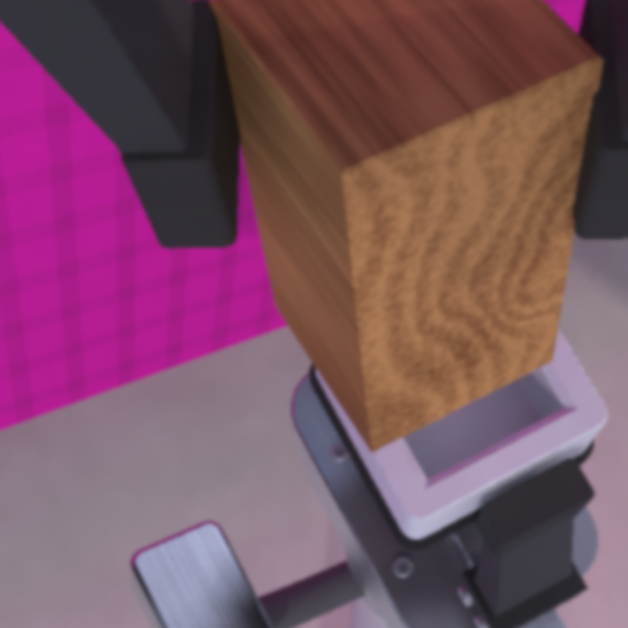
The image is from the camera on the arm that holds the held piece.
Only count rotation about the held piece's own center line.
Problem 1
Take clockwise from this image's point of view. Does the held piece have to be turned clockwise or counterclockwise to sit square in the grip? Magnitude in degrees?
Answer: 29° clockwise
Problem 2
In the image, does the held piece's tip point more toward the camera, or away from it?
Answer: away
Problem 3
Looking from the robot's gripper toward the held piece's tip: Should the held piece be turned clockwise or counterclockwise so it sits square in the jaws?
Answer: clockwise
